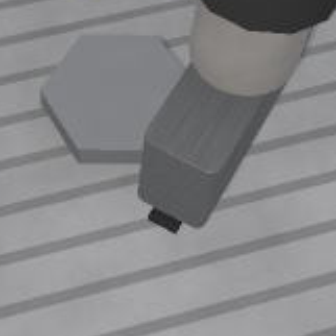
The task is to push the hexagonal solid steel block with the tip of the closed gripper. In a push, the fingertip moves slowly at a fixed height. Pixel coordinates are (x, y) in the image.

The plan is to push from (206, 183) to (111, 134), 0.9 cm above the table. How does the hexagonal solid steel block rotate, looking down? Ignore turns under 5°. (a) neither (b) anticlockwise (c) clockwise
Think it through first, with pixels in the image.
In the image, it goes mostly left.
The center of mass is at (118, 98).
The push's line passes below the center of mass.
Pushing left, below the center of mass, turns it clockwise.
Answer: c
